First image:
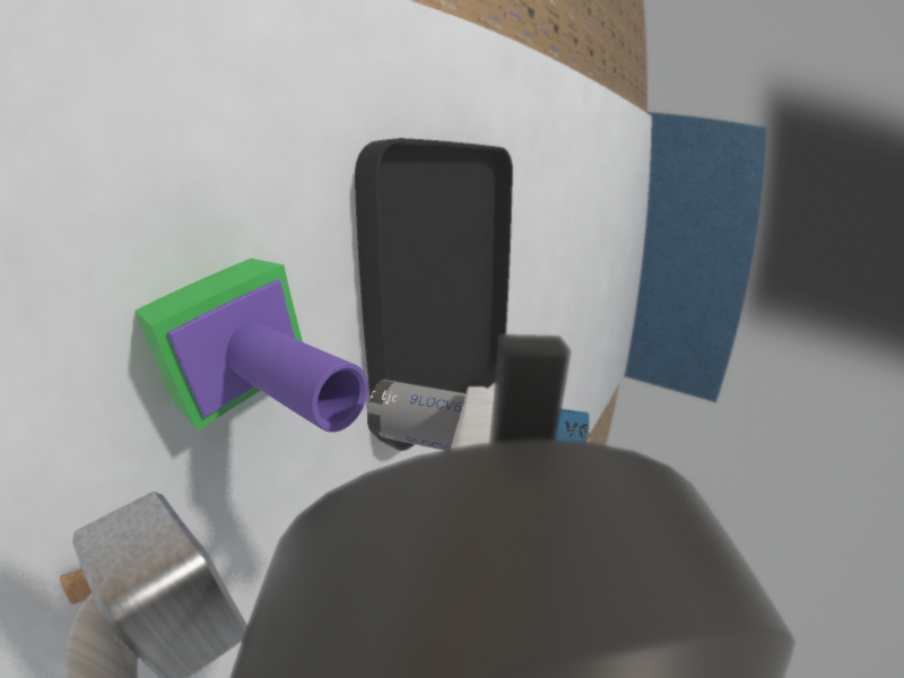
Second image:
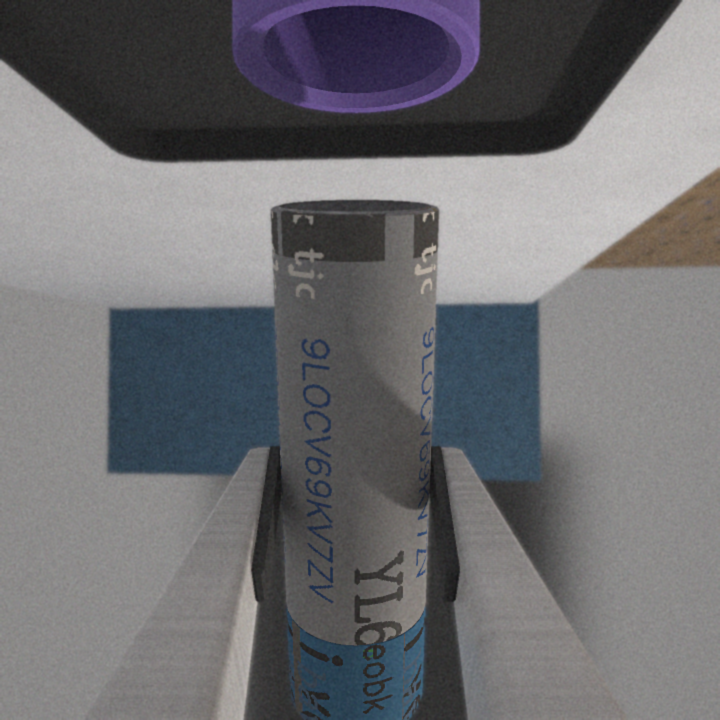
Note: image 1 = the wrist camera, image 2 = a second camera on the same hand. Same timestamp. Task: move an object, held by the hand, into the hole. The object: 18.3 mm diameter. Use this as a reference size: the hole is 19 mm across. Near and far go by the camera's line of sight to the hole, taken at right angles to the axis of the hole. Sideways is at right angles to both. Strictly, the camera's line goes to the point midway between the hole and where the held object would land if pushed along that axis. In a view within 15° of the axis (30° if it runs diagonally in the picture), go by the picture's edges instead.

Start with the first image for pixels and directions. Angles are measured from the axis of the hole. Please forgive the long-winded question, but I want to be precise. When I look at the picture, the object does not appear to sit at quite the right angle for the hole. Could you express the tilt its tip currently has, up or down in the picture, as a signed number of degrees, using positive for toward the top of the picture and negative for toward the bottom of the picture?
-12.6°
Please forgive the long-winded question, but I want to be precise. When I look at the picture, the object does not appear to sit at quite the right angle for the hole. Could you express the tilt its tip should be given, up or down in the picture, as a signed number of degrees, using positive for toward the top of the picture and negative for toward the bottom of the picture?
+12.6°
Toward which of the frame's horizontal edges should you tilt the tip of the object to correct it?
Toward the top edge
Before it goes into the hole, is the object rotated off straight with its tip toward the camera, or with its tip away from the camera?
It's rotated with its tip toward the camera.
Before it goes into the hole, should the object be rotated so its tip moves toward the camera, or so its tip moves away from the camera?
It should be rotated so its tip moves away from the camera.
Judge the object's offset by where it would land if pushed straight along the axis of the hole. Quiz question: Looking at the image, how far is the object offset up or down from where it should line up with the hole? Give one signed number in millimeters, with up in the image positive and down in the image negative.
+2.7 mm
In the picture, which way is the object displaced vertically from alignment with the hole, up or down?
Up
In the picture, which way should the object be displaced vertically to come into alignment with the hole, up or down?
Down
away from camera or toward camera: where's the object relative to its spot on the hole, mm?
away from camera, 3.4 mm
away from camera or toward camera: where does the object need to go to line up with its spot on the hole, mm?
toward camera, 3.4 mm
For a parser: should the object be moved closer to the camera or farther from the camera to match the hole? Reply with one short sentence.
It should be moved closer to the camera.
